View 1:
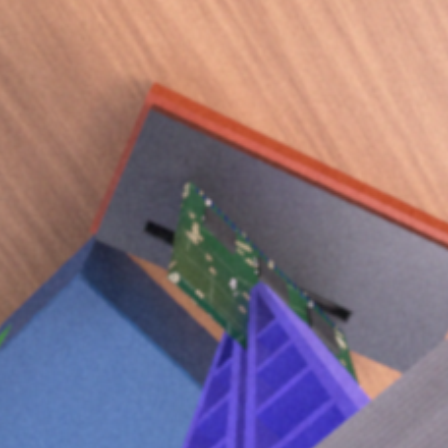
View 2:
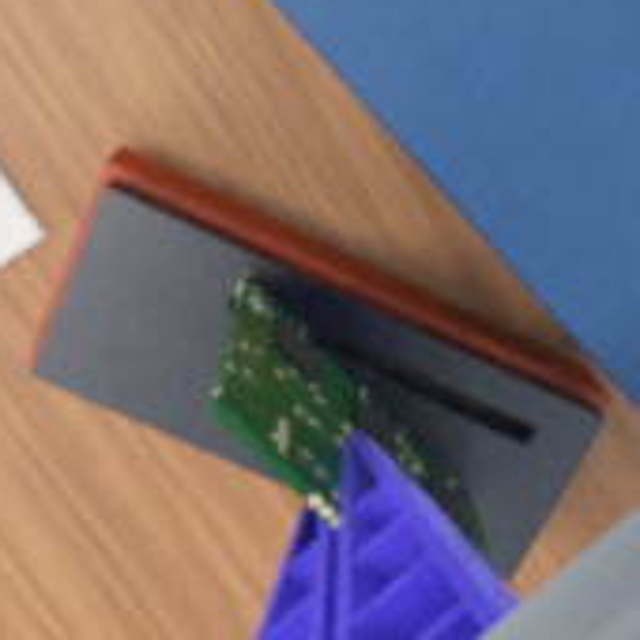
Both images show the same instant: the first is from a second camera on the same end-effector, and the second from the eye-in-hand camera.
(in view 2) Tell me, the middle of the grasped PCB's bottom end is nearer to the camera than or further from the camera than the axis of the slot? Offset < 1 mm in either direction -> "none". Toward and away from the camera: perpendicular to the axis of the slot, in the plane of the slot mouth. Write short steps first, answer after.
View 2: leading end at [359, 392], slot at [385, 369]
View 1: leading end at [267, 261], slot at [249, 273]
Let g be the gap along the axis, d the offset away from view 2's camera, and s the offset to the right in view 2
s ≈ -4.0 mm
In view 2 it looks 2.5 mm out along the axis: 0.3 g + 0.95 d + 0.03 s = 2.5
In view 1 it looks -2.1 mm out along the axis: 0.34 g - 0.94 d + 0.08 s = -2.1
Solving: g = 1.3 mm, d = 2.4 mm
=> Further

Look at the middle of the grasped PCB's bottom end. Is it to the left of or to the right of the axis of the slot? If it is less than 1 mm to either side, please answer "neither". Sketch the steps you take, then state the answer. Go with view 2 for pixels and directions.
Leading end at [359, 392], slot at [385, 369]
Gap along the axis ≈ 1.2 mm
Pushed straight in, it lands at [359, 389]
Its miss has a component of 28.4 px to the left
Scale that way ≈ 7.16 px/mm
Offset = 28.4 / 7.16 = 4.0 mm
=> Left

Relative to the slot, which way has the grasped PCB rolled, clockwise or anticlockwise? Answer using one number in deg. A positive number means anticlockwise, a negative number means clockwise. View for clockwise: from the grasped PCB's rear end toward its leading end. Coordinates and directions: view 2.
-20
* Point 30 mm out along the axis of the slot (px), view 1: [252, 330]
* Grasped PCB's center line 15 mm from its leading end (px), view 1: [270, 287]
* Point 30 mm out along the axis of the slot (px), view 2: [398, 446]
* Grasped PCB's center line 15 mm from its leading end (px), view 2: [363, 429]
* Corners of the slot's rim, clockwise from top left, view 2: [236, 291], [534, 429], [526, 443], [228, 307]
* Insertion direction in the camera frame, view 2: [-0.02, -0.39, 0.92]
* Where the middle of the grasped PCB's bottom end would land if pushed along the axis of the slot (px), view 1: [267, 259]
